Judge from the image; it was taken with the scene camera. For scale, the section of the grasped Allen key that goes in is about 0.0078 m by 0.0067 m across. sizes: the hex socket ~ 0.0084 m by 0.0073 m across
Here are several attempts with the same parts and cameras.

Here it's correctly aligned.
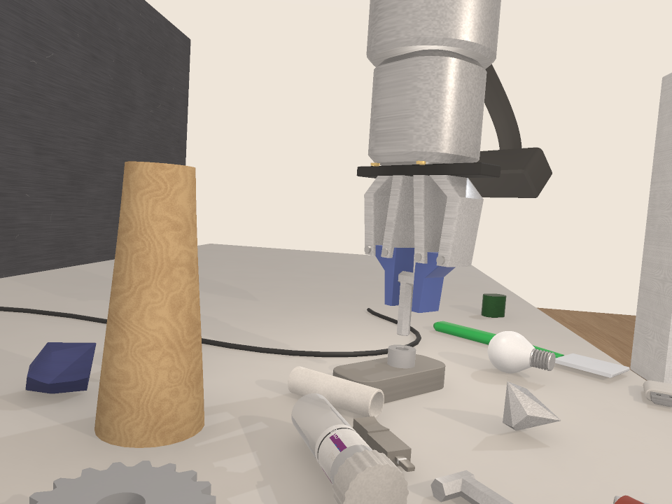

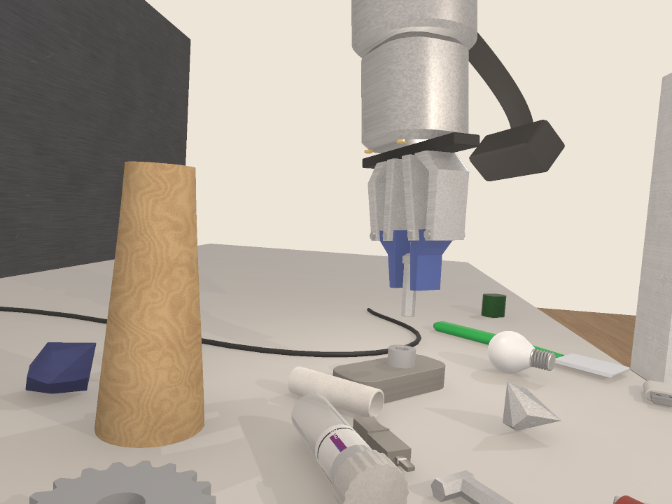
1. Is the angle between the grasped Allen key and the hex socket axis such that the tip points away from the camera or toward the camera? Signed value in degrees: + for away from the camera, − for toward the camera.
-7
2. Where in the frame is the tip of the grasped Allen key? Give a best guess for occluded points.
[407, 316]
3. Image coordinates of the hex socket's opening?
[402, 348]

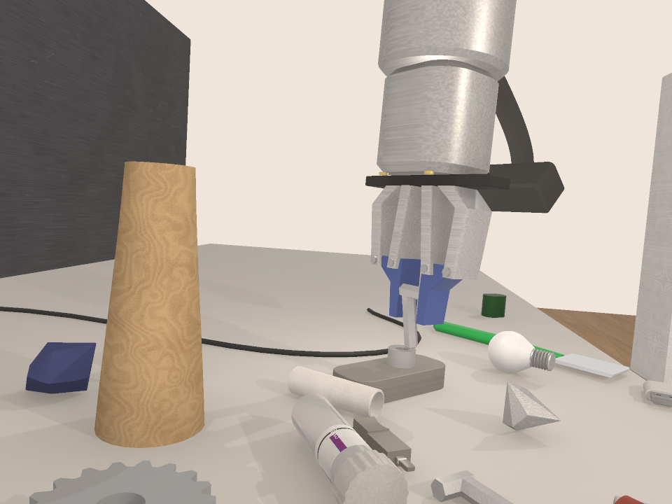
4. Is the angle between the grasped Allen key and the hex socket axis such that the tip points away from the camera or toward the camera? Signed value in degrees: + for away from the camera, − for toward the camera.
7
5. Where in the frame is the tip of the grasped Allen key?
[411, 346]
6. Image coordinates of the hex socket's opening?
[402, 348]

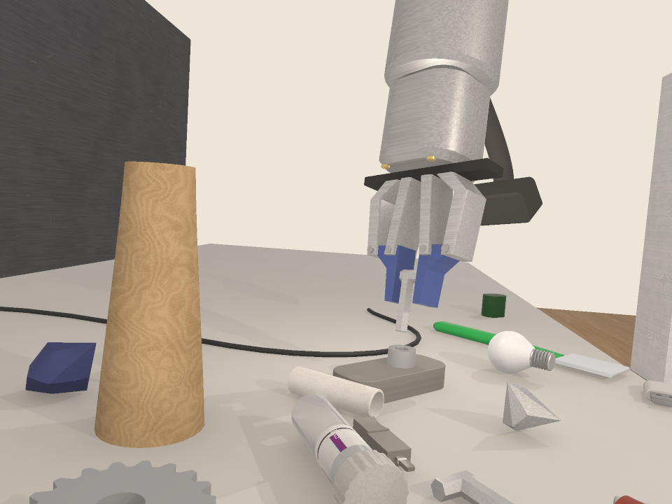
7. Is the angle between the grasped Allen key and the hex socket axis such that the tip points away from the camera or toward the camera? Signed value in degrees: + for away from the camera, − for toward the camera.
-14
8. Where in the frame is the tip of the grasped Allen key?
[400, 331]
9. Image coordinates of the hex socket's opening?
[402, 348]

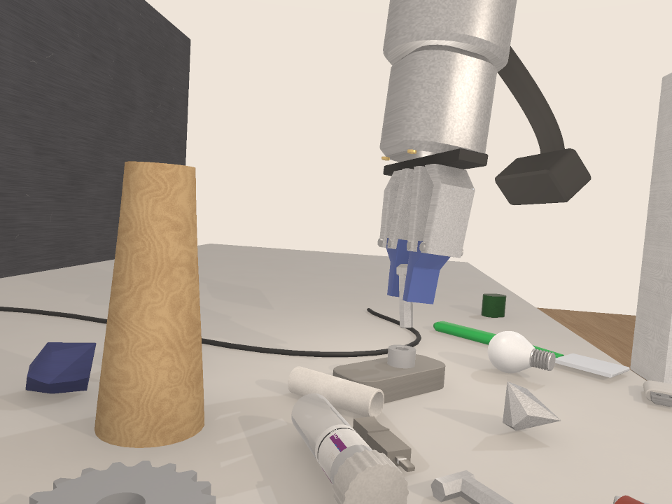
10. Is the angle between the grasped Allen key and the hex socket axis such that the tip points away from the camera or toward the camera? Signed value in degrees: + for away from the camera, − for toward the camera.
-4
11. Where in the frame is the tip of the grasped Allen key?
[406, 327]
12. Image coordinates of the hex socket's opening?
[402, 348]

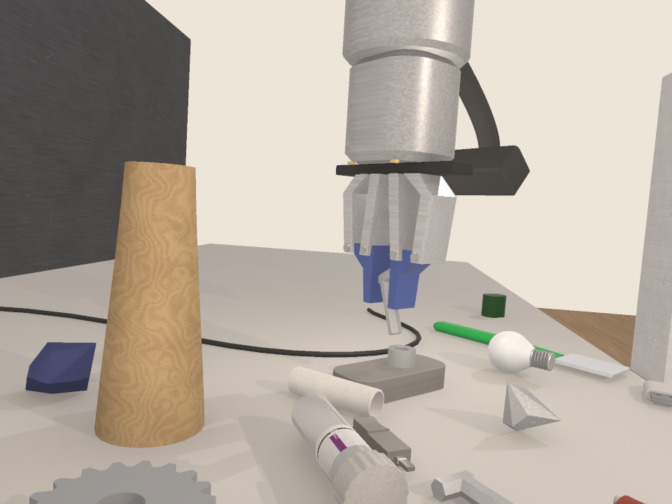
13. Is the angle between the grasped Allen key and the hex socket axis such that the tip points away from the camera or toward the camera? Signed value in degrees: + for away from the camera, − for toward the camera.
-17
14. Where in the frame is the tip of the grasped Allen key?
[395, 334]
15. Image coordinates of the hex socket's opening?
[402, 348]

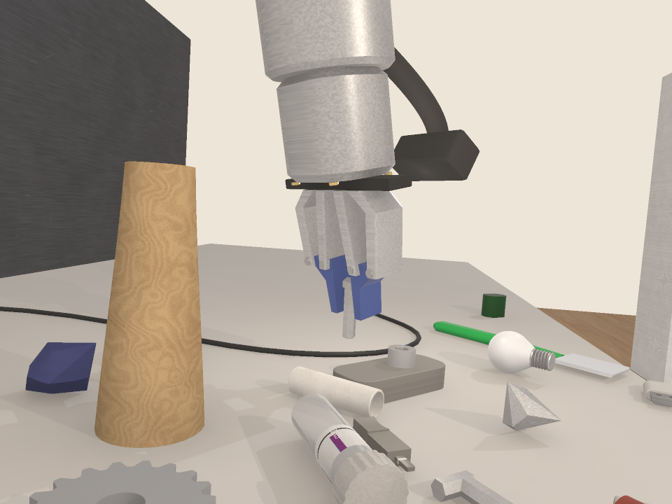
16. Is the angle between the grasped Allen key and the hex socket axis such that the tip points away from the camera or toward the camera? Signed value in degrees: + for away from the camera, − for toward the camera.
5
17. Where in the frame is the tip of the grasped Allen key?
[348, 336]
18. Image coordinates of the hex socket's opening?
[402, 348]

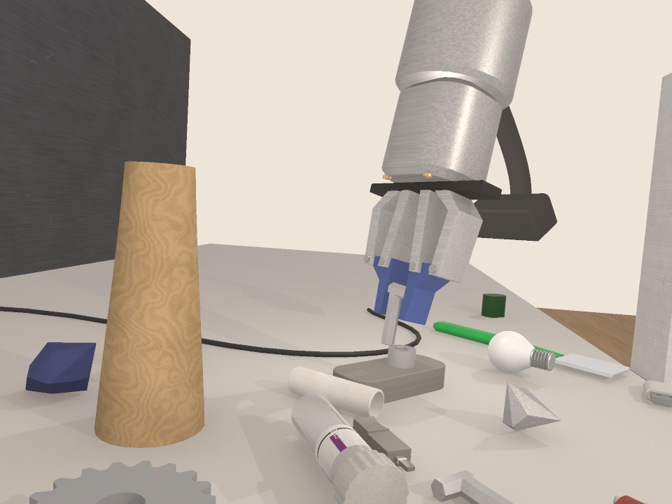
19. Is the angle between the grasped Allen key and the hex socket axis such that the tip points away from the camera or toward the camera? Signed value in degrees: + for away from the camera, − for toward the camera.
1
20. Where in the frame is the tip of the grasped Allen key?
[387, 343]
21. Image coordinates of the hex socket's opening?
[402, 348]
